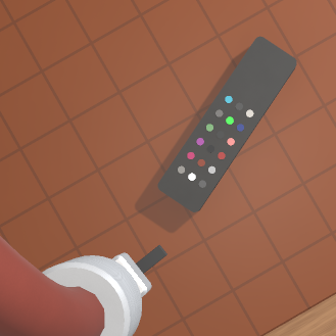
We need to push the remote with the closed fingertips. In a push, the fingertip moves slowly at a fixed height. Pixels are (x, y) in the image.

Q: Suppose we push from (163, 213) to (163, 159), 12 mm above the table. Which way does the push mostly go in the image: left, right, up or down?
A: up

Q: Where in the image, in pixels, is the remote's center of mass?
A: (227, 125)

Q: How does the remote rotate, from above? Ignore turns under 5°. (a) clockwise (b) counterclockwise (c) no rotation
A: a
